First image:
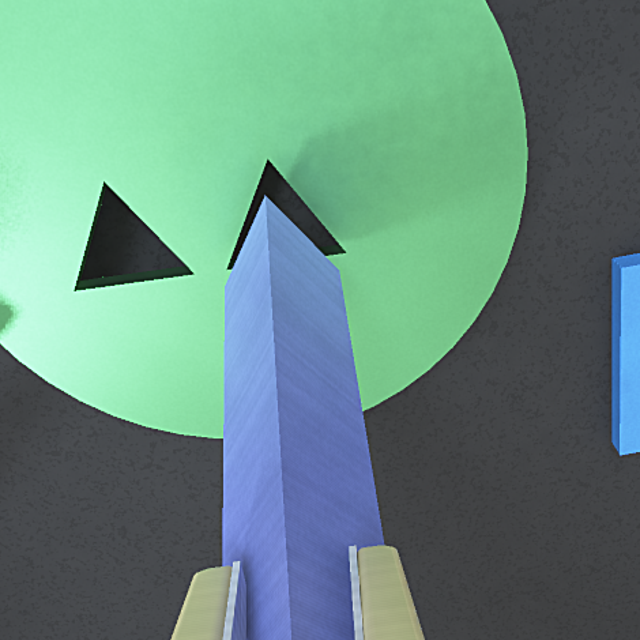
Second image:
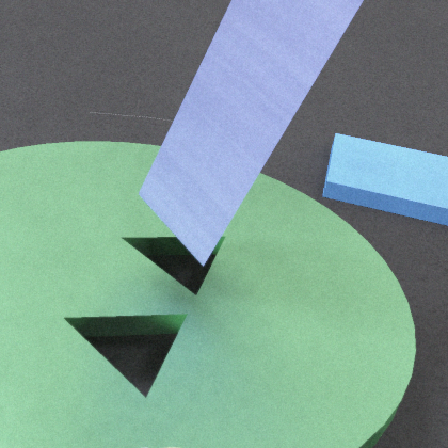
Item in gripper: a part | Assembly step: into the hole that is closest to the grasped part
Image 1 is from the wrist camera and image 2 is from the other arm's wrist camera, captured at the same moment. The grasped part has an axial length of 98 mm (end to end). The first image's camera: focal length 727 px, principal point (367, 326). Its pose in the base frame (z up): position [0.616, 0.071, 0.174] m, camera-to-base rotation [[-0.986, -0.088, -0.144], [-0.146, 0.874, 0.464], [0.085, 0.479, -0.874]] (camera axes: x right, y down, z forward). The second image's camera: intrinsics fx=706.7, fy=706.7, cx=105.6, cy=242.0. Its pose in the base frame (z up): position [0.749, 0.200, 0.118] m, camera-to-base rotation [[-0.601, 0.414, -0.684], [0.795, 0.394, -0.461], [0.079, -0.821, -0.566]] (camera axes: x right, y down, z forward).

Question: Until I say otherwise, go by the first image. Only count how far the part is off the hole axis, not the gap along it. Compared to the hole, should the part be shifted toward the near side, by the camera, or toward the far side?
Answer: Toward the near side, 1.3 mm.

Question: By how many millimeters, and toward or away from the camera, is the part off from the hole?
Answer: 1.3 mm away from the camera.

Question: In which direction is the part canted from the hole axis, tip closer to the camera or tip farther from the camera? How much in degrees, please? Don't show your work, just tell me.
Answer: closer, 16°

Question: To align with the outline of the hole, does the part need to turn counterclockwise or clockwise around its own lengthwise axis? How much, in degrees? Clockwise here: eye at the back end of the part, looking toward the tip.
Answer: counterclockwise, 1°

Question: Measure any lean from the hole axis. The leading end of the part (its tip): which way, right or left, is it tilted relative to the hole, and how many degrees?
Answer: Left, 5°

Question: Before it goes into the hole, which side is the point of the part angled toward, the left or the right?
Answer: It's angled toward the left.

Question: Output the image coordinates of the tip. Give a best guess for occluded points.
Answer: (276, 250)

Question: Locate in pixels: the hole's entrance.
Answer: (280, 228)

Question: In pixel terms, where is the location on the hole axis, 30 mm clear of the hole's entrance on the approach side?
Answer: (277, 283)

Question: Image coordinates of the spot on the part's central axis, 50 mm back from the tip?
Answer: (289, 430)

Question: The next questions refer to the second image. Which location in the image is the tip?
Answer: (189, 226)

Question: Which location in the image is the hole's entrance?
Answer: (180, 255)

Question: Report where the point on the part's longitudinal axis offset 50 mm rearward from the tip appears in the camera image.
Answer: (288, 48)

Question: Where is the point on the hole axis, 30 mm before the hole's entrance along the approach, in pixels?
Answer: (198, 151)

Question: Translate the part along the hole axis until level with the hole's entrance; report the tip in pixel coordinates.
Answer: (184, 258)

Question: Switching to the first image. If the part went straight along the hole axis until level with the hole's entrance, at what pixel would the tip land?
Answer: (277, 234)

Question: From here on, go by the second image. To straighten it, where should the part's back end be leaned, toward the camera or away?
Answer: It should be leaned away from the camera.

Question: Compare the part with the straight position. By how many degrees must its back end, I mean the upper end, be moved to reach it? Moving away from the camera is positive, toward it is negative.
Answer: +2°
